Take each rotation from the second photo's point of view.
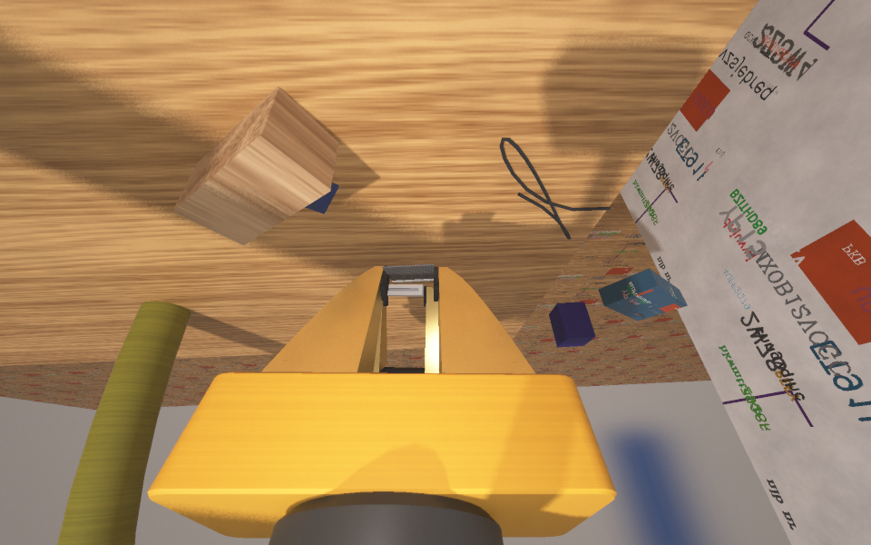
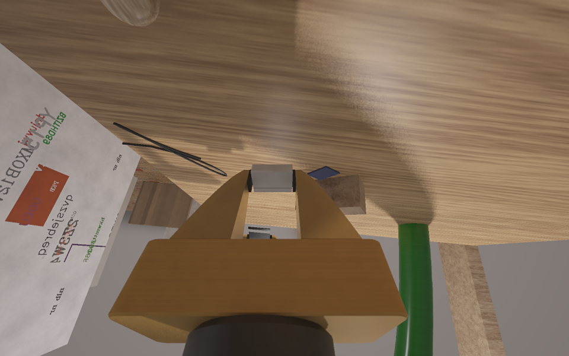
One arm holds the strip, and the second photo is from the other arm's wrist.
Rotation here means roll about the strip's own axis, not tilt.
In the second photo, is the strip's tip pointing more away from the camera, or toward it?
toward
